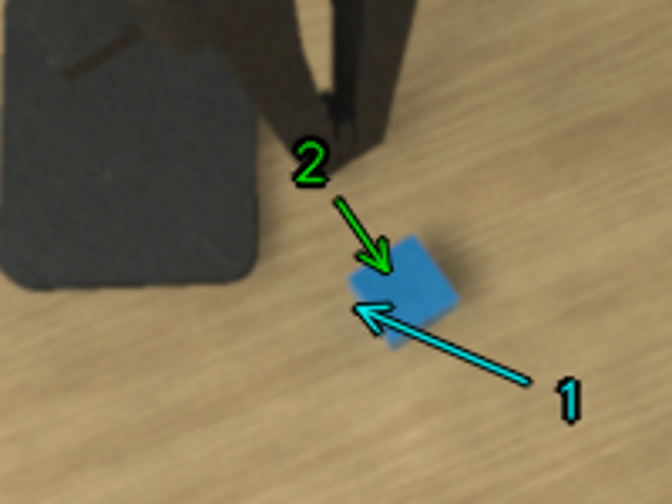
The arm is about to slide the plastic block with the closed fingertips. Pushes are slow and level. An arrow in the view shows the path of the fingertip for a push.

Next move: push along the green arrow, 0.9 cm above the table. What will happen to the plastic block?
It slides along with almost no turn.
